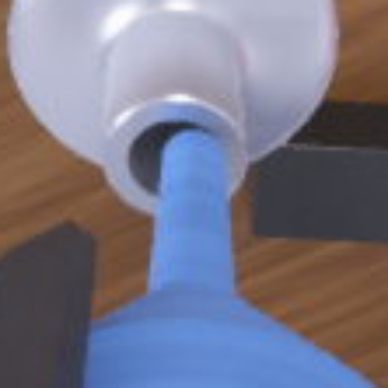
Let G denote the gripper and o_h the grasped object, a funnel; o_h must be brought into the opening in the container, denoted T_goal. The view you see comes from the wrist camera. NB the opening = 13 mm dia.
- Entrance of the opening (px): [175, 160]
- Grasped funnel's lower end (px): [193, 157]
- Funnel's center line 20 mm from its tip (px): [192, 256]
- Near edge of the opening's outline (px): [173, 119]
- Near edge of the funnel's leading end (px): [193, 130]
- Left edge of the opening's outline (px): [127, 161]
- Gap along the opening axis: 1.7 mm
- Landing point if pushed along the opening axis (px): [193, 149]

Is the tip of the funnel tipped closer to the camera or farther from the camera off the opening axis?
Farther

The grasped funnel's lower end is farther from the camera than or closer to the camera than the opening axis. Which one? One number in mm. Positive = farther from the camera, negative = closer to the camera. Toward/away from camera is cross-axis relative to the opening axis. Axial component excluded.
-1.6

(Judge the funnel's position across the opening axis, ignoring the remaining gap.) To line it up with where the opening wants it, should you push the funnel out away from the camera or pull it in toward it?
Push out
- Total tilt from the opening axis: 4°
